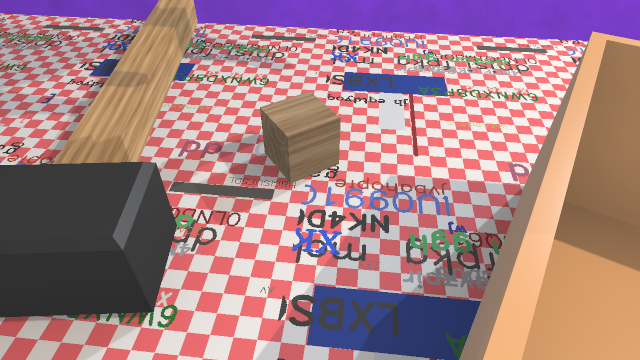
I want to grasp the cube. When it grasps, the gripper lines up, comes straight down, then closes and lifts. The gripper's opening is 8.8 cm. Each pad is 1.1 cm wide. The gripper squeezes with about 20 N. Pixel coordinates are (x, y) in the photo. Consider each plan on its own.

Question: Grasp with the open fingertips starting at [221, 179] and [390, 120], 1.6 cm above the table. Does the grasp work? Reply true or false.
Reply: true

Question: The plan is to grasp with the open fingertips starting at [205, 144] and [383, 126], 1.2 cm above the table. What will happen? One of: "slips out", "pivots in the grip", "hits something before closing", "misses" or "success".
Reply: success

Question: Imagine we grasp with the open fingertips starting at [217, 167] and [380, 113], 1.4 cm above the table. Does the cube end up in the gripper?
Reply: Yes.
